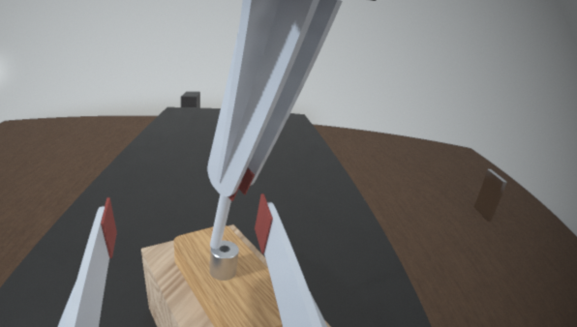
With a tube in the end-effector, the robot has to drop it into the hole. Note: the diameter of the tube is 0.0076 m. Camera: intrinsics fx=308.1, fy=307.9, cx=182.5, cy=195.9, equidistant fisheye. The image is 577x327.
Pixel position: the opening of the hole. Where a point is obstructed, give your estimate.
(224, 248)
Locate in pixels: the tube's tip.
(215, 245)
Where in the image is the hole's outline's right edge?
(230, 249)
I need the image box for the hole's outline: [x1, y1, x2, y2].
[219, 245, 230, 252]
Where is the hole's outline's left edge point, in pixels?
(219, 248)
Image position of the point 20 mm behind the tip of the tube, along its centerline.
(219, 225)
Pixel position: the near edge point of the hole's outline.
(224, 252)
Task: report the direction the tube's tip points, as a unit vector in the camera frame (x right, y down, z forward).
[-0.08, 0.77, 0.63]
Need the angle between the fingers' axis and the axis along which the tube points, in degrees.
15
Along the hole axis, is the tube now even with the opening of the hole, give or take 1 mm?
yes
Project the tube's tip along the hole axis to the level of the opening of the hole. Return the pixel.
(215, 246)
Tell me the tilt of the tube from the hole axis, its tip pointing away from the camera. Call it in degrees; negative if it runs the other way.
9
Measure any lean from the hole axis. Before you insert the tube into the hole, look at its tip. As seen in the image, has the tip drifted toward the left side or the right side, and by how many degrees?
The left side, 7 degrees
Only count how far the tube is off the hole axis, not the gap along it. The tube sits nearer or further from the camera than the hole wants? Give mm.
Further, 2.6 mm.
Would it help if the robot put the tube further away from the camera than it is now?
No
